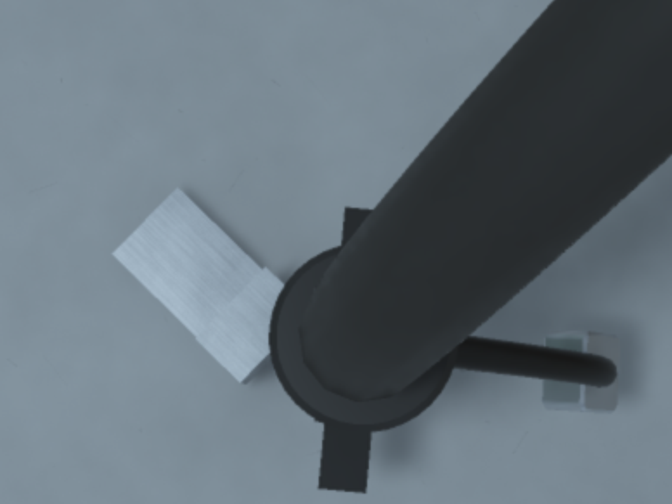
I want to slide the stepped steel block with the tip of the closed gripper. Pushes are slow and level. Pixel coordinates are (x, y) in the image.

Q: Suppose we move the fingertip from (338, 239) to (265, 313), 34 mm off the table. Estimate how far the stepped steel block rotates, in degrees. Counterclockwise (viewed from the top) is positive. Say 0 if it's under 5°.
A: -27
